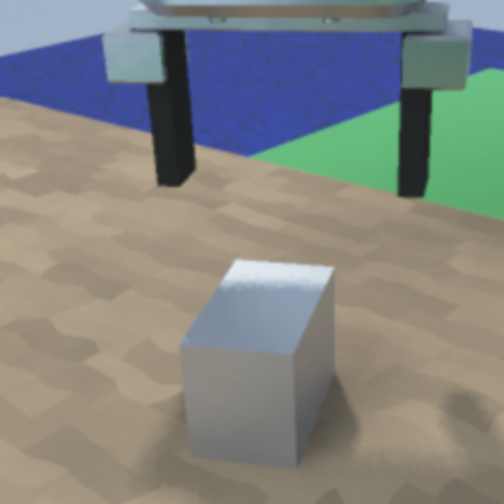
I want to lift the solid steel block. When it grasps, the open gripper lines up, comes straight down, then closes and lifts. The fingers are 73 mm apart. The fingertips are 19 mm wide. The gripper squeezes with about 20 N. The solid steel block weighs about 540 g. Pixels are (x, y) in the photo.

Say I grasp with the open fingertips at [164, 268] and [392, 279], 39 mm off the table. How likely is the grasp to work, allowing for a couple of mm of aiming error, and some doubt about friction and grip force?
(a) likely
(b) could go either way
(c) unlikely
b
